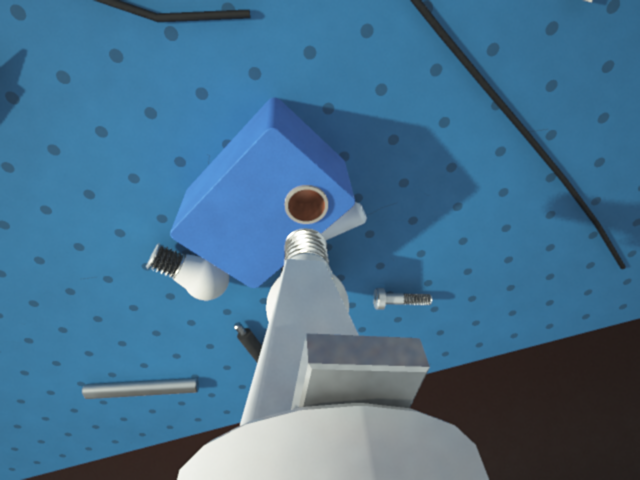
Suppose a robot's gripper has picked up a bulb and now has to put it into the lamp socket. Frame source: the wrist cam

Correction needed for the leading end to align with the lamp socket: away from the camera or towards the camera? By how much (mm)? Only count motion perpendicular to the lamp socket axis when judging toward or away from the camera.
away, 5.0 mm
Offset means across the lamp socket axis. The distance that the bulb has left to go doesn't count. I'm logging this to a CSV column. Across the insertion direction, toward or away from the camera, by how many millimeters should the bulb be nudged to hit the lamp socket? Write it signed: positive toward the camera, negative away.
-5.0
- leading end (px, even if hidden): [305, 244]
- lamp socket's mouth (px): [306, 205]
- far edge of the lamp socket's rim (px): [307, 221]
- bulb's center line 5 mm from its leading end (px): [305, 251]
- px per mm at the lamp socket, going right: 2.1
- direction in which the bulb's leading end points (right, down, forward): [-0.06, -0.61, 0.79]
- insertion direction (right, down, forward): [-0.08, -0.60, 0.80]
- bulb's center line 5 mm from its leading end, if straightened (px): [306, 251]
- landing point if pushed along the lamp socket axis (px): [302, 197]
